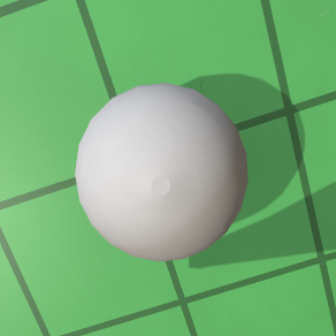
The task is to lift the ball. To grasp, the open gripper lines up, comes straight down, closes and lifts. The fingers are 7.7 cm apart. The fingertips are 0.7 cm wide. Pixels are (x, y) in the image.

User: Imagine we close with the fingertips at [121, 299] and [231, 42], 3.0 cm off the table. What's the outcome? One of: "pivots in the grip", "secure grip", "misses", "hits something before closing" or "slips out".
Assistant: secure grip
